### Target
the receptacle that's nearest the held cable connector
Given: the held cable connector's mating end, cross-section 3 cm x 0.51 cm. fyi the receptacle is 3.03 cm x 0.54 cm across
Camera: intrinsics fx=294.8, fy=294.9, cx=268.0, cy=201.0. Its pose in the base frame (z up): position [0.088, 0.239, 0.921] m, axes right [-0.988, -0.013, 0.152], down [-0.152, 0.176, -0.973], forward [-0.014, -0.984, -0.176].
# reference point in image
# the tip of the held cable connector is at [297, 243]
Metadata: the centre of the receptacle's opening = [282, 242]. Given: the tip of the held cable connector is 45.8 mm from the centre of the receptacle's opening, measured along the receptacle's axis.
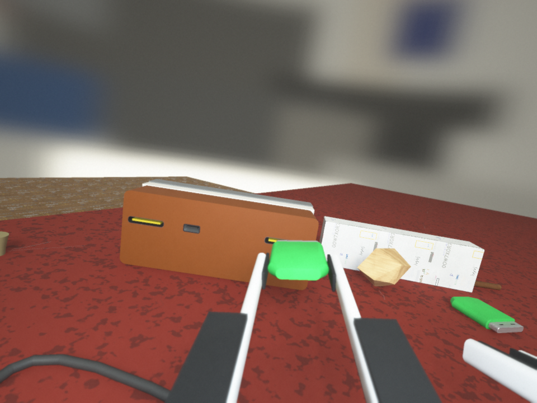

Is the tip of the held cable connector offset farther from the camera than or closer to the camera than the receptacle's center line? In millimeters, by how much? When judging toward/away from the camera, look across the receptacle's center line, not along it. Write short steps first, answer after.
Tip at [297, 243], receptacle at [282, 242]
Gap along the axis ≈ 45.8 mm
Pushed straight in, it lands at [292, 226]
Its miss has a component of 13.8 px closer to the camera
Scale that way ≈ 1.13 px/mm
Offset = 13.8 / 1.13 = 12.2 mm
Answer: 12.2 mm closer

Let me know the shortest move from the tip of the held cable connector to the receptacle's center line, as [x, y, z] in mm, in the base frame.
[6.5, 0.0, -15.1]

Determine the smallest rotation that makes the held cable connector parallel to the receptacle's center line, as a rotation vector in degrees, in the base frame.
[3, 0, 4]

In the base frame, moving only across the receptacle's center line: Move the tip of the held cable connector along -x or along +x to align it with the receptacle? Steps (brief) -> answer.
Move right ≈ -11.1 mm, along [-0.95, 0.00, 0.33]
Move farther from the camera ≈ 12.2 mm, along [-0.33, 0.00, -0.95]
x: -11.1 × -0.95 + 12.2 × -0.33 = 6.5 mm
Answer: +x

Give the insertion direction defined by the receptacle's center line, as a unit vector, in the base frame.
[0.00, -1.00, 0.00]

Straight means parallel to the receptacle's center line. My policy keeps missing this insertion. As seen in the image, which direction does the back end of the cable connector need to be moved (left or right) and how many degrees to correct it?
Right, 4 degrees

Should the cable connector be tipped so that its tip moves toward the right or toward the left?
Its tip should move toward the left.

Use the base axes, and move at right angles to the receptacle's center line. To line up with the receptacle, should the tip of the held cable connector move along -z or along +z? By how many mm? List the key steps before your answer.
Move right ≈ -11.1 mm, along [-0.95, 0.00, 0.33]
Move farther from the camera ≈ 12.2 mm, along [-0.33, 0.00, -0.95]
z: -11.1 × 0.33 + 12.2 × -0.95 = -15.3 mm
Answer: 15.3 mm -z

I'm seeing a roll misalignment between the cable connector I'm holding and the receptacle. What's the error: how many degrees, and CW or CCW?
9° CCW

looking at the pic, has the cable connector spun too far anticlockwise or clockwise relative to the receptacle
anticlockwise

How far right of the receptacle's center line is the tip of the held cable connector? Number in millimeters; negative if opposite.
11.1

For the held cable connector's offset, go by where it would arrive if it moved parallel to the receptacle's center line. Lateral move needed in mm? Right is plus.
-11.1 mm

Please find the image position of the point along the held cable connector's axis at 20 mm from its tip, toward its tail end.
[297, 254]

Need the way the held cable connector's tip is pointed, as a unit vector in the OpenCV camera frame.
[0.08, -0.21, 0.97]

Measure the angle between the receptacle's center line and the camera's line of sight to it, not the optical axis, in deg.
18

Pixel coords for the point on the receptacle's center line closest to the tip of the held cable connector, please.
[284, 262]
